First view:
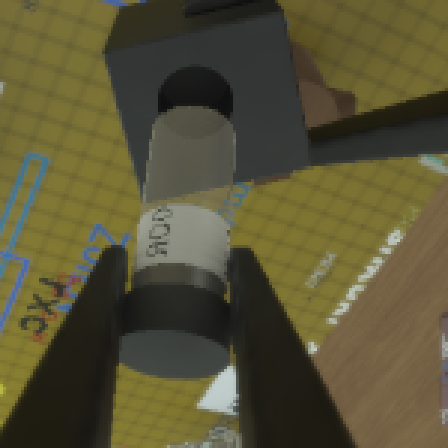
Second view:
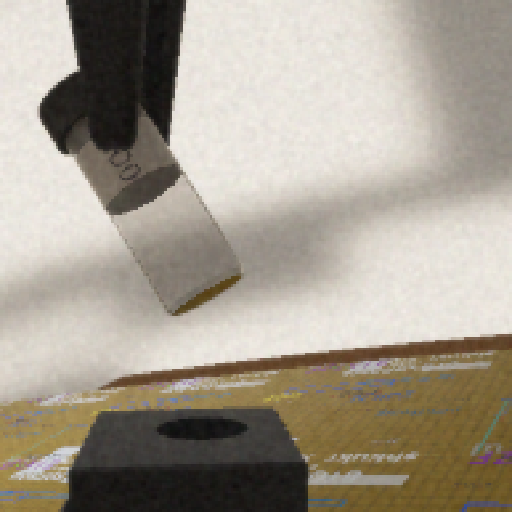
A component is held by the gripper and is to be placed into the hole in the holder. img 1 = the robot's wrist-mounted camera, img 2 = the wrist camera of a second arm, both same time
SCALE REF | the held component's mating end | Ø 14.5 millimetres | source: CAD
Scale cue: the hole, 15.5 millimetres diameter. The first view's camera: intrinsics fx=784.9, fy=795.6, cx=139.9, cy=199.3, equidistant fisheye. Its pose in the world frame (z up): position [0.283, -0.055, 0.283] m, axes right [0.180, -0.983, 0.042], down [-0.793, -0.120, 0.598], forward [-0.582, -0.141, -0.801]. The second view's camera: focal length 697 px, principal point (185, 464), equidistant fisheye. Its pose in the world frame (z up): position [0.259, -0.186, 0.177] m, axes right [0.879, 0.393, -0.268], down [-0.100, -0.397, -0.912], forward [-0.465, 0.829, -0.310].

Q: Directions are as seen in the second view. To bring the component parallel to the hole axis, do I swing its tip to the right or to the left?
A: left
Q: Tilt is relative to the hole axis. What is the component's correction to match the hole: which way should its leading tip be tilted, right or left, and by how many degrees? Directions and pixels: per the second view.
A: Left, 29 degrees
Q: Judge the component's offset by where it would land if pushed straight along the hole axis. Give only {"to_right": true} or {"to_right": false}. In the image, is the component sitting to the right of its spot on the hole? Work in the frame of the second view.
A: {"to_right": true}
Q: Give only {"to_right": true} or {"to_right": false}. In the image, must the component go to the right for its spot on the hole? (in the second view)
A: {"to_right": false}
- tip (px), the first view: (194, 130)
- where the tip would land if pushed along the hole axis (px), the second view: (211, 427)
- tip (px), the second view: (208, 295)
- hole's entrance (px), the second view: (201, 428)
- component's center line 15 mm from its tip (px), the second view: (162, 218)
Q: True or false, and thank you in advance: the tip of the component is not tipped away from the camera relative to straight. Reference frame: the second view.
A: True
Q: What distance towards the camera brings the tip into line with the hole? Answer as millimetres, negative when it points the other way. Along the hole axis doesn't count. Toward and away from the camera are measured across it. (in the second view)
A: +0.3
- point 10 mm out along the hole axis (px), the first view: (196, 117)
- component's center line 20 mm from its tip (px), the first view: (185, 226)
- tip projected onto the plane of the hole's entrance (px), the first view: (192, 95)
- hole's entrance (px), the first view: (195, 102)
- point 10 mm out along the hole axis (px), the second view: (200, 369)
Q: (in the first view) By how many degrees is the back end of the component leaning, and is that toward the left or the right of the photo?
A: 7°, toward the left.
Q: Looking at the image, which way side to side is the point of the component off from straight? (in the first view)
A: Right
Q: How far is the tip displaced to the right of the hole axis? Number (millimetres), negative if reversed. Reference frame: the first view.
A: -0.5
